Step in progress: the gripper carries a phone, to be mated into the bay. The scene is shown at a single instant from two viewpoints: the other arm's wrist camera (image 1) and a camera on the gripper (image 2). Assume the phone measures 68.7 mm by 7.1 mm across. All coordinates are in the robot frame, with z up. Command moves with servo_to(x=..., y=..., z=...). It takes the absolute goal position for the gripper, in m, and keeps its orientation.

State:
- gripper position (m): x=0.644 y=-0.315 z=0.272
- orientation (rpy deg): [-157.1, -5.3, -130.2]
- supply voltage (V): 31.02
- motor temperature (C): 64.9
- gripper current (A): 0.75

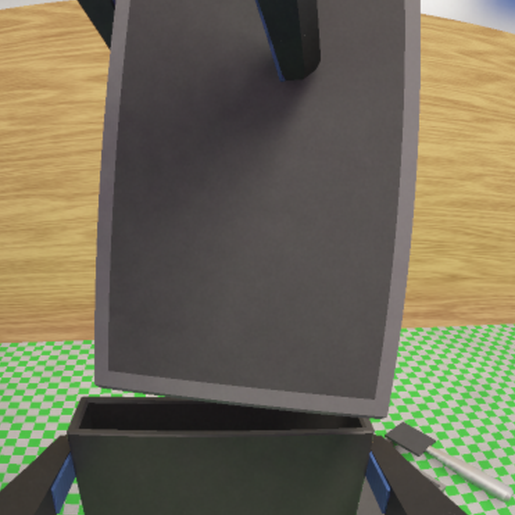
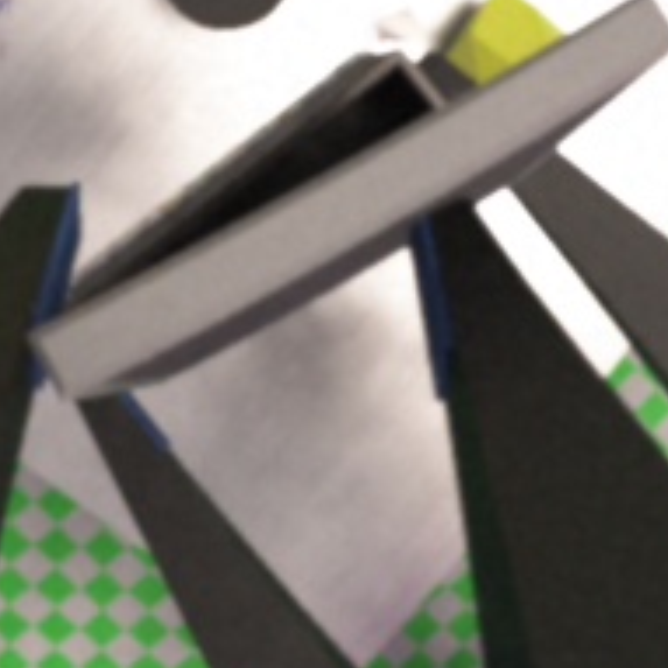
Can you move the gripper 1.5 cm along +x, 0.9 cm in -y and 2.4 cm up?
servo_to(x=0.659, y=-0.324, z=0.296)
